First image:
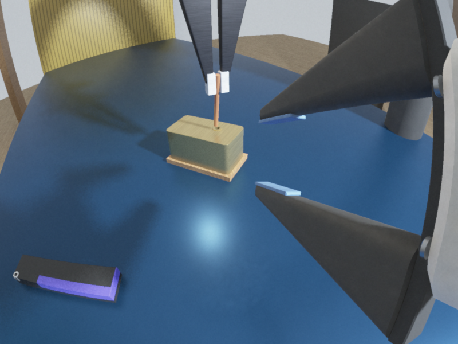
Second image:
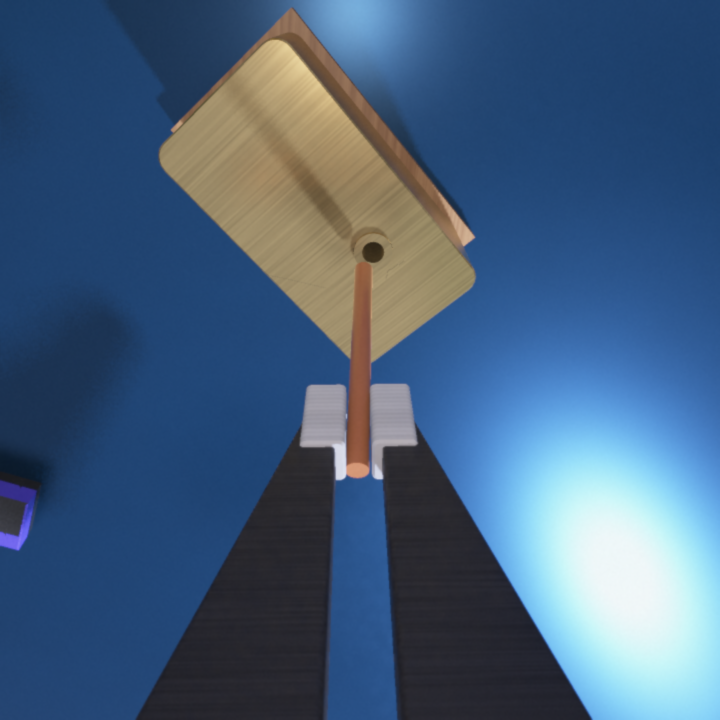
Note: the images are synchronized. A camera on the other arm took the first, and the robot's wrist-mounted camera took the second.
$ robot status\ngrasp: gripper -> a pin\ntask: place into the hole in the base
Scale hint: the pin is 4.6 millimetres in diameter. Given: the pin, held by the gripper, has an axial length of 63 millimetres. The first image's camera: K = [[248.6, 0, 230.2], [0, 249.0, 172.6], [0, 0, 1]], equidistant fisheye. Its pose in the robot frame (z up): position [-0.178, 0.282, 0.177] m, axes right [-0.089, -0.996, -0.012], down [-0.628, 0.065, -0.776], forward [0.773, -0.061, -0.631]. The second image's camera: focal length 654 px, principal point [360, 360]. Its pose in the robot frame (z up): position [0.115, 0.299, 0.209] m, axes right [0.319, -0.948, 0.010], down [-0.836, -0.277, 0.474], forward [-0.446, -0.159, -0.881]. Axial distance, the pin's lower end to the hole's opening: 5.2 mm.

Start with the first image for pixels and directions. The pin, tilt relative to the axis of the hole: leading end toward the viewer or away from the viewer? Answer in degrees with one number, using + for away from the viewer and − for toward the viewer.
15

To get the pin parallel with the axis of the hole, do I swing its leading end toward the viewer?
Yes

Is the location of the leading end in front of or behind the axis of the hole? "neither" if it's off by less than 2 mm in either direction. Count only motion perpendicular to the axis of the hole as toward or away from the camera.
In front

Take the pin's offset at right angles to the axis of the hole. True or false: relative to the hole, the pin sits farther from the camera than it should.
False

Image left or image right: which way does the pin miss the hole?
Image left

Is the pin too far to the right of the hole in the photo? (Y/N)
N

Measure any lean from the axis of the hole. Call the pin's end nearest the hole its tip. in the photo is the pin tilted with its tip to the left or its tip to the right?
left

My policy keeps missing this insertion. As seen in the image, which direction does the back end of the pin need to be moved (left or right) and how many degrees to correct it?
Left, 3 degrees

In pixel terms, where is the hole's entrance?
[217, 128]

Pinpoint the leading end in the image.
[215, 125]

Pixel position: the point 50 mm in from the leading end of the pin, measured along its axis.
[217, 87]

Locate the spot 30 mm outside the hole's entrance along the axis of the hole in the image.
[216, 102]

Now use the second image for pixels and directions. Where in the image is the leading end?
[363, 269]

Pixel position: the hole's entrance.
[373, 252]

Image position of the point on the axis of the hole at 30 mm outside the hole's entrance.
[376, 297]

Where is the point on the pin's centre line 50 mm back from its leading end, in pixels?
[358, 416]

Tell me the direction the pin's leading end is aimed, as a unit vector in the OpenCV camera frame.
[0.02, -0.69, 0.72]

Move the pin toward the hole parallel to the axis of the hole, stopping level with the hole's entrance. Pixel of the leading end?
[363, 262]

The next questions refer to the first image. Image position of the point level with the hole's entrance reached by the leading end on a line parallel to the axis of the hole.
[216, 129]

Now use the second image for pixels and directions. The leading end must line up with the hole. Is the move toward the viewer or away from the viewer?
Toward
